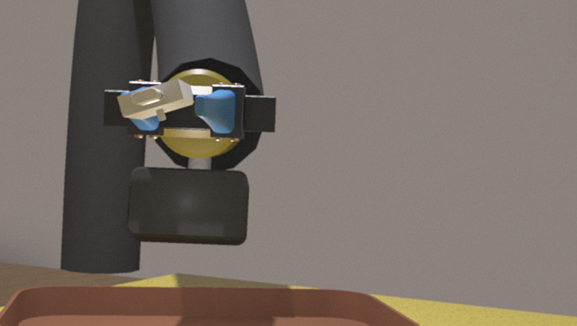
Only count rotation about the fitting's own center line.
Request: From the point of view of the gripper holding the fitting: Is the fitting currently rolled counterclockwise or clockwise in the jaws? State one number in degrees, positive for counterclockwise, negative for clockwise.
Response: -19

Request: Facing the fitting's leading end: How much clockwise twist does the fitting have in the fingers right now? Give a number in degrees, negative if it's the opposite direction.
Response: -19
